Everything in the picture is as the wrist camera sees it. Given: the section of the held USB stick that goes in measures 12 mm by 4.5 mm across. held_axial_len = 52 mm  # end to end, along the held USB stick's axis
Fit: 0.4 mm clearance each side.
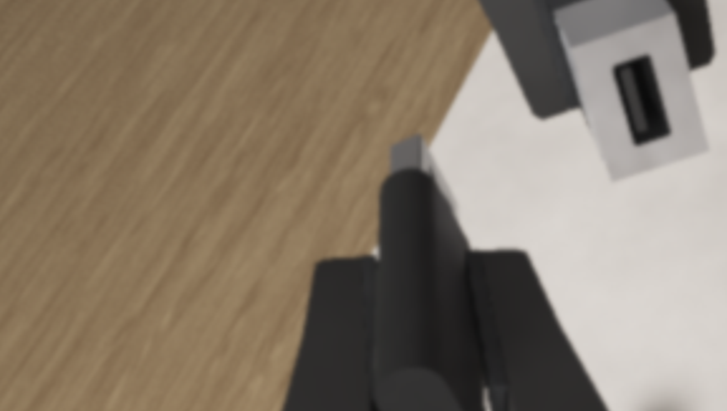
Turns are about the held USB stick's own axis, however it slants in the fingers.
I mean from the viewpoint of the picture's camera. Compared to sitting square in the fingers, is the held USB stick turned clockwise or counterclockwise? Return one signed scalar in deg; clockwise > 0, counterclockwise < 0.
-24
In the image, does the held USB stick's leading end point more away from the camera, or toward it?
Away
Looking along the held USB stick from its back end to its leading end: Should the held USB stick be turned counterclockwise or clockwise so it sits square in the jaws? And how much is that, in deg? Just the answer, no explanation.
24° clockwise
